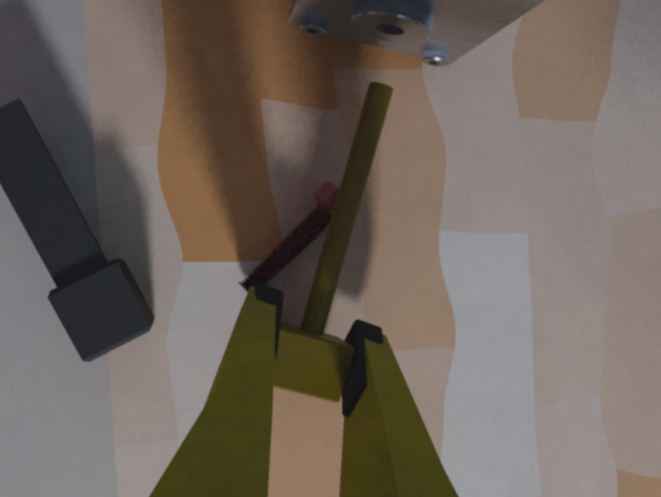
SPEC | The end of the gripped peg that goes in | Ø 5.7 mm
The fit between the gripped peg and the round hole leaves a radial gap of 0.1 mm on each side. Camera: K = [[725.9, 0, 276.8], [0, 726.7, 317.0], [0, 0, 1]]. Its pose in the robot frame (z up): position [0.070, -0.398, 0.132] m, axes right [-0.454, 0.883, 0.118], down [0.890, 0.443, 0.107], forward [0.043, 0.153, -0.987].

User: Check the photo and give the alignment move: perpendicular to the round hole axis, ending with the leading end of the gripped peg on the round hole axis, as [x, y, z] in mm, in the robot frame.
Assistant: [1.1, -4.0, 15.7]
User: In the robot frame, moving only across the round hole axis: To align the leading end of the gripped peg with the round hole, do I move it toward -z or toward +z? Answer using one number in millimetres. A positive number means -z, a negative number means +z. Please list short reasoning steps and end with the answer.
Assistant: Move to the right ≈ -0.8 mm, along [-0.25, 0.95, 0.21]
Move further from the camera ≈ -16.3 mm, along [-0.05, 0.20, -0.98]
z: -0.8 × 0.21 + -16.3 × -0.98 = 15.8 mm
Final answer: -15.8
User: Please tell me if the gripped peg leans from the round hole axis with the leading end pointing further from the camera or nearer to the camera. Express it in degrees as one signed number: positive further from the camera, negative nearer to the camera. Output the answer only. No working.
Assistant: 1
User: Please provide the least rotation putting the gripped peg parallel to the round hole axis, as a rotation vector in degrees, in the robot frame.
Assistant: [0, 0, 4]
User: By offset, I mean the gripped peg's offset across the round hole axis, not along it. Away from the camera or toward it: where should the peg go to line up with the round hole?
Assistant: Toward it
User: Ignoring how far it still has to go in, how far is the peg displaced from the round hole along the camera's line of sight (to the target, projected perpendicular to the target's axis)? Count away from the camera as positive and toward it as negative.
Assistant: +16.3 mm
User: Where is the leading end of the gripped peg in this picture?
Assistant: (381, 86)
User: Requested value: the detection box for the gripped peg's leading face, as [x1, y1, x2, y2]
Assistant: [369, 82, 393, 91]
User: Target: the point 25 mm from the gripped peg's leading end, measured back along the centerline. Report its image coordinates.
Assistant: (350, 194)
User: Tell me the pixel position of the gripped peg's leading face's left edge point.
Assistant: (369, 83)
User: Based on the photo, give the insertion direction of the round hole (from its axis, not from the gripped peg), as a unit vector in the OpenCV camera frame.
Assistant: [0.21, -0.97, -0.08]
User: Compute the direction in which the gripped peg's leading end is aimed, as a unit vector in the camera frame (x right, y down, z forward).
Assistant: [0.27, -0.96, -0.08]
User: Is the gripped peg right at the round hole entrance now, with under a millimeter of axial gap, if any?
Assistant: No
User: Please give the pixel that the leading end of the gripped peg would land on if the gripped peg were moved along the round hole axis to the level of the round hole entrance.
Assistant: (388, 54)
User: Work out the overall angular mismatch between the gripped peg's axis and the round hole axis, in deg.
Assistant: 4 degrees
